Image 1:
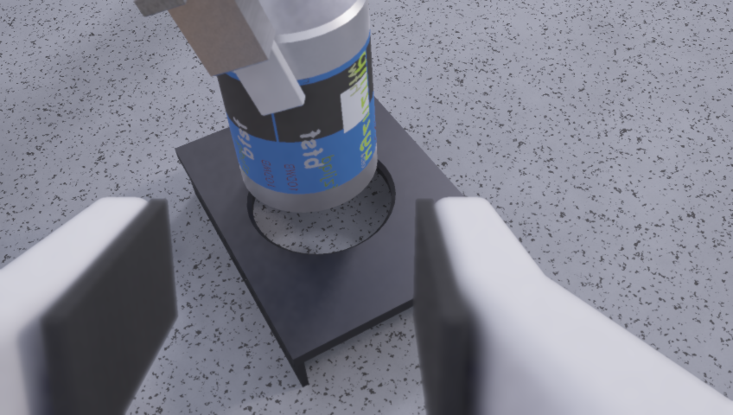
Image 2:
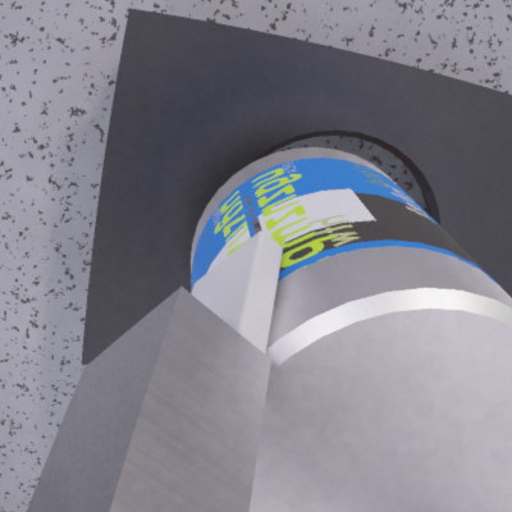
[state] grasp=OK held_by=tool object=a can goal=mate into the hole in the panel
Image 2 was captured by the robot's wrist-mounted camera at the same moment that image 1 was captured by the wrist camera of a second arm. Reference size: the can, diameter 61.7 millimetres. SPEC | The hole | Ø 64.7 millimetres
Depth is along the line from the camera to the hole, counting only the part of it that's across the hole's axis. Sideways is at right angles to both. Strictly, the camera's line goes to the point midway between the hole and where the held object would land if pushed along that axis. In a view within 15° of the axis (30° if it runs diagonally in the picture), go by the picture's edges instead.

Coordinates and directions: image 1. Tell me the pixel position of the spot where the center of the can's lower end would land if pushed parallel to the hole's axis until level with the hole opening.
(312, 182)
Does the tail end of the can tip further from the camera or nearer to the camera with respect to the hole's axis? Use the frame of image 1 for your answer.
Further
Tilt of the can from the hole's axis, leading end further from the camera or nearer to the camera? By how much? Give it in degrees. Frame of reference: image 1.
Nearer, 2 deg
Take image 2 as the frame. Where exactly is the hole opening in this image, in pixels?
(329, 247)
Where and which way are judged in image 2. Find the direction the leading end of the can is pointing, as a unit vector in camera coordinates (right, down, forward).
[-0.17, -0.44, 0.88]
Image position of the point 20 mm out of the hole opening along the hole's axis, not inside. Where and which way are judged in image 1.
(316, 164)
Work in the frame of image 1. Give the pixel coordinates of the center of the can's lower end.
(309, 165)
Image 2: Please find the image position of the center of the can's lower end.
(306, 258)
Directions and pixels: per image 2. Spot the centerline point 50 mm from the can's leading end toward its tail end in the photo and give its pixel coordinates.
(347, 350)
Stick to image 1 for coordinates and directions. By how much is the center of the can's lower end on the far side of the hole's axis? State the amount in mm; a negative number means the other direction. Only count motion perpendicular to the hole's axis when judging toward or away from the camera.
9
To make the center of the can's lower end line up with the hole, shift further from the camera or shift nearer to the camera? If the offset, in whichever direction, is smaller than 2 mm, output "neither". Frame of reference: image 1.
Nearer
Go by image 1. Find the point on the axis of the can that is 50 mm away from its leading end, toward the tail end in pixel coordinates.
(296, 76)
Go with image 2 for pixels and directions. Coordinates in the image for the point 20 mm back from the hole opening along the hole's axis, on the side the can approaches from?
(345, 275)
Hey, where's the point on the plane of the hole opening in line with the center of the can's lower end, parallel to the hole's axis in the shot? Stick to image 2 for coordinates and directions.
(298, 242)
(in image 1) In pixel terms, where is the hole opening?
(321, 195)
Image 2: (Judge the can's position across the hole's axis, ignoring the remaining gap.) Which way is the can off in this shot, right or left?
It's off to the left.
